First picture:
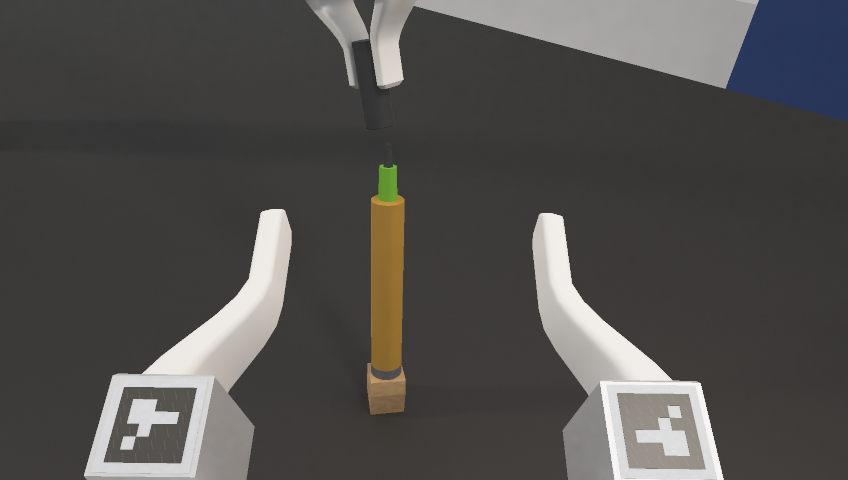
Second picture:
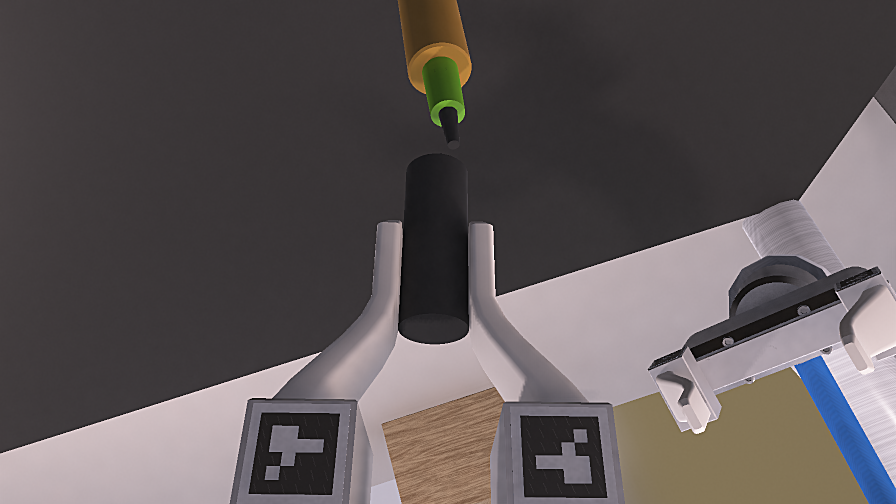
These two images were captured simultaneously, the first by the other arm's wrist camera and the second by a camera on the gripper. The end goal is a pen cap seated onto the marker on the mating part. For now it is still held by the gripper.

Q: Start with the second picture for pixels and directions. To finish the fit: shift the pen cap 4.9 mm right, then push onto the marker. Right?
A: Not yet. Tilt the pen cap's tail end 8 degrees right and 5 degrees to the near side, pivoting on its leading end. Then make that move, and slide it straight on.
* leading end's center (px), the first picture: (380, 125)
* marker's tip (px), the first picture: (388, 144)
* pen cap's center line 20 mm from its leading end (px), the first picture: (373, 82)
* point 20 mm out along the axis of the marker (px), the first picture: (388, 101)
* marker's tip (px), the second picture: (453, 144)
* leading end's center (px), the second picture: (436, 172)
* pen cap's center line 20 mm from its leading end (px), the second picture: (435, 247)
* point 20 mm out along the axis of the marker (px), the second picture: (465, 209)
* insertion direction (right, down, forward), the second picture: [-0.12, -0.79, 0.60]
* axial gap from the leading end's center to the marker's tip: 7.9 mm
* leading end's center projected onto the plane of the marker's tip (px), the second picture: (433, 148)
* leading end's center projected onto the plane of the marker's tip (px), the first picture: (380, 142)
